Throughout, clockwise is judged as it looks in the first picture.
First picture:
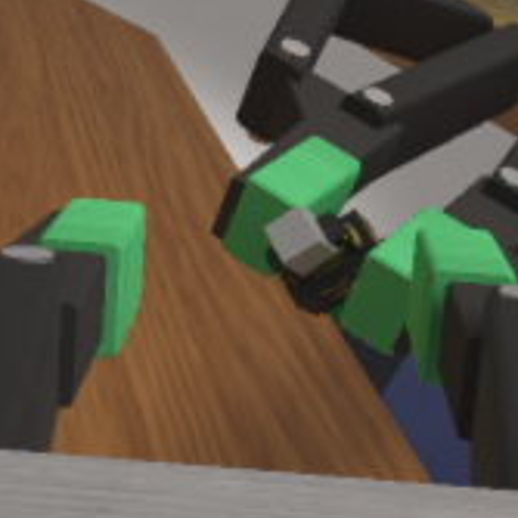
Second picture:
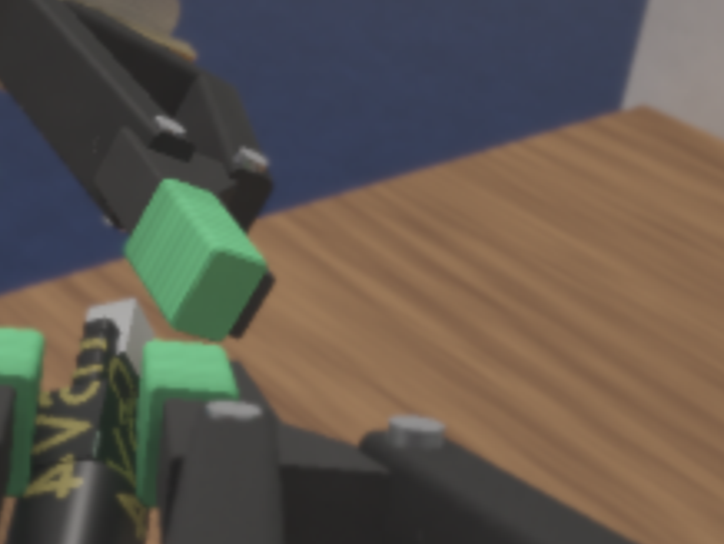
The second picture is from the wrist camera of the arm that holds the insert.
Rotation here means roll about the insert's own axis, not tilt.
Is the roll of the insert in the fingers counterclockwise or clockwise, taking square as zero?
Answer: clockwise
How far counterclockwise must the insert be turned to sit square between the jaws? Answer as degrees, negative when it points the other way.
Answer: 27.0
